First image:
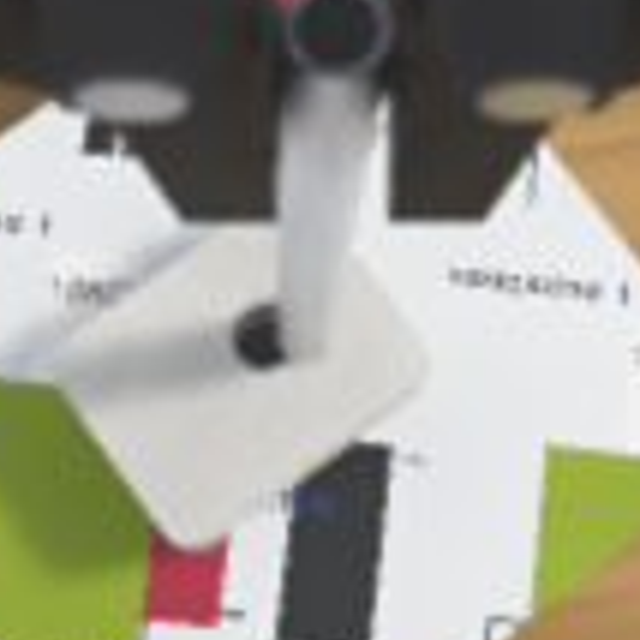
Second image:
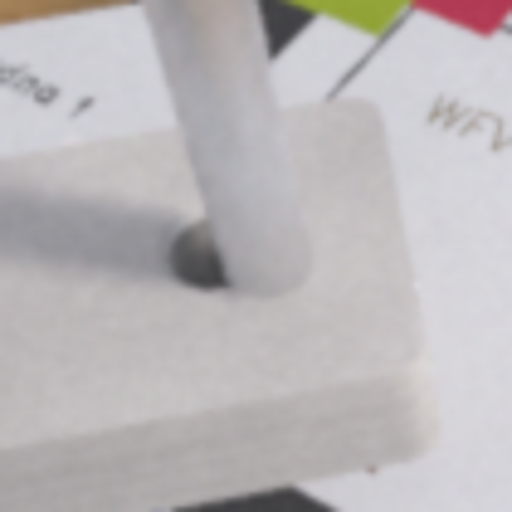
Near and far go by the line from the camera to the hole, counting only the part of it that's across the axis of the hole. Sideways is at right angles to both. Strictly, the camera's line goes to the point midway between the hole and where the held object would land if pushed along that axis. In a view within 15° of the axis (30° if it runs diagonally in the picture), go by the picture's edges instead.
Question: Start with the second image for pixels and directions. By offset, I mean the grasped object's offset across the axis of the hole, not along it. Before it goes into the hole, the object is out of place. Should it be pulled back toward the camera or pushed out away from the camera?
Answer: Pushed out
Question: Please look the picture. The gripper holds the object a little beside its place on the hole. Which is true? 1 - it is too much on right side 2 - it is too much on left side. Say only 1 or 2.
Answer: 1
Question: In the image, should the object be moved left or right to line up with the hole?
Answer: Left
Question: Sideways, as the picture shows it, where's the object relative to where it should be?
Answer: Too far right
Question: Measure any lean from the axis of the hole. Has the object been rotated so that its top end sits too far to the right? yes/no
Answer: yes
